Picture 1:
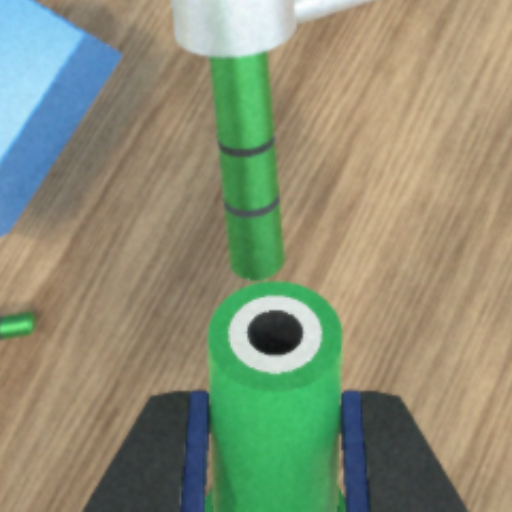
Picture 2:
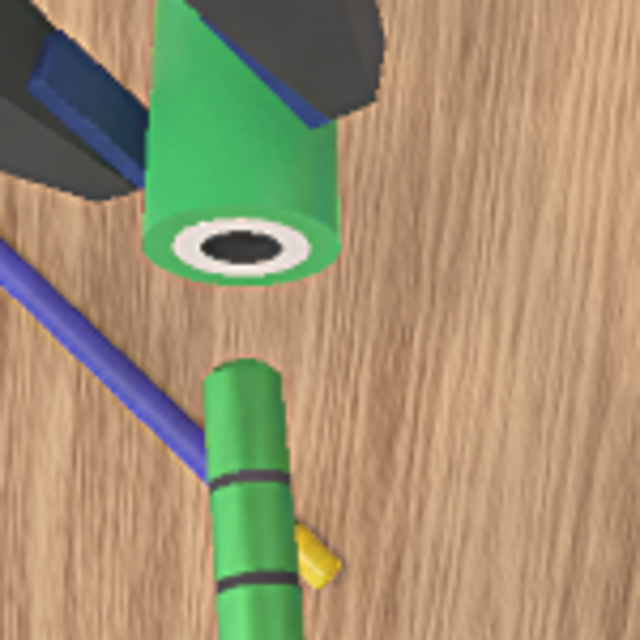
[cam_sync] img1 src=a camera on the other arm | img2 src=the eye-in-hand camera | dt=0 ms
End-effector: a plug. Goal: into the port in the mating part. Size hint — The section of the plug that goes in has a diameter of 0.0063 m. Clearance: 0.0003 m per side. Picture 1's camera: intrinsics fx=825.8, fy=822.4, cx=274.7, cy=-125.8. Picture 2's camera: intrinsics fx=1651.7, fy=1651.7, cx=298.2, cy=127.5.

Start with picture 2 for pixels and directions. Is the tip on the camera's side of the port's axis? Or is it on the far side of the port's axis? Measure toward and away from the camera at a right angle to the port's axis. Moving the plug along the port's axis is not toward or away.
Camera's side
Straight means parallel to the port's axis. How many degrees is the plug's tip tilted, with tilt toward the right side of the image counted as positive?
-5°
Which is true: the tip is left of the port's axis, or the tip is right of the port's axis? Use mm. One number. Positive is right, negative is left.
+0.2
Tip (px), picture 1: (257, 267)
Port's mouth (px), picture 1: (275, 332)
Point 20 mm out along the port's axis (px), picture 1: (275, 195)
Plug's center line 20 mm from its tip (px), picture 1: (243, 112)
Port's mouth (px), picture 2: (241, 247)
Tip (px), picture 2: (241, 369)
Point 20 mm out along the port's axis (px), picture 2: (236, 483)
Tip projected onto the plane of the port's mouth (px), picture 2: (244, 233)
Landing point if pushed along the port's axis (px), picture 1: (258, 346)
